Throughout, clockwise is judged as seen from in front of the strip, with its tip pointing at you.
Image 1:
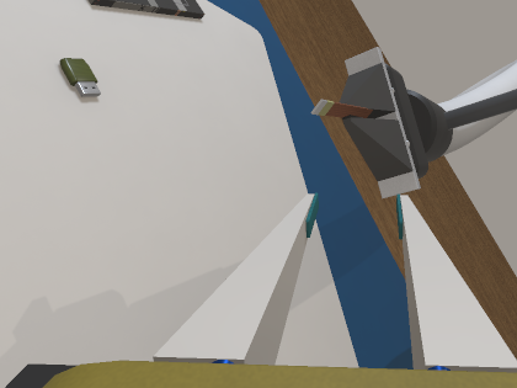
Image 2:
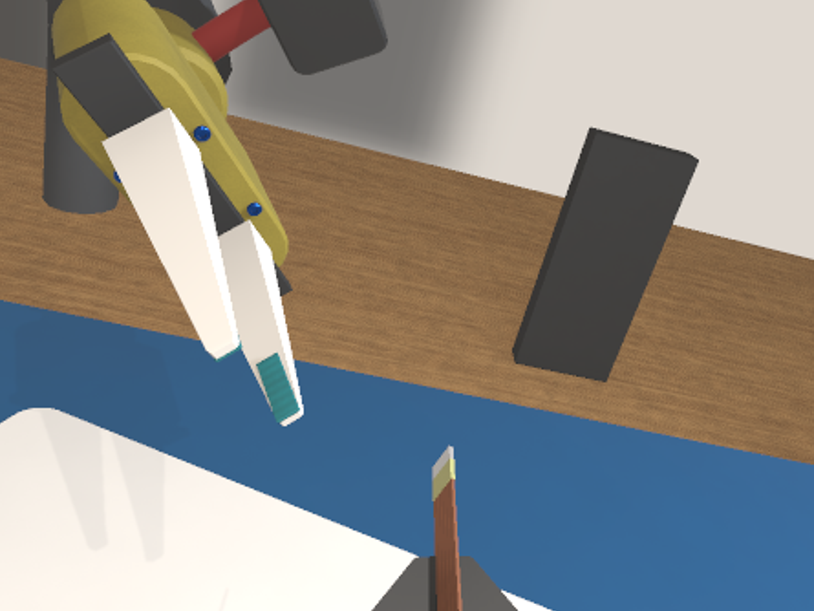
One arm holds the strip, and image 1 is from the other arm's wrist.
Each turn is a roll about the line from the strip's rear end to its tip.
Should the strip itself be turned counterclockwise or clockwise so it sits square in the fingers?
clockwise
